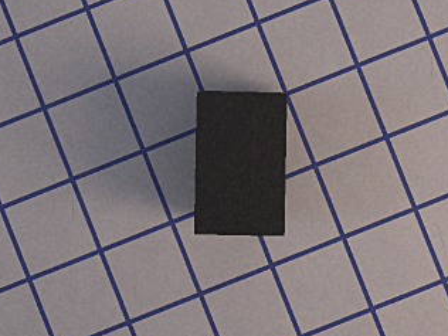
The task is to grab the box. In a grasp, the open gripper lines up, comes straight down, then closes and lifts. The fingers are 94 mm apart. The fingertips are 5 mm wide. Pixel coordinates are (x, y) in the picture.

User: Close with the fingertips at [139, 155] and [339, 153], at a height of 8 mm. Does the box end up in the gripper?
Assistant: Yes.
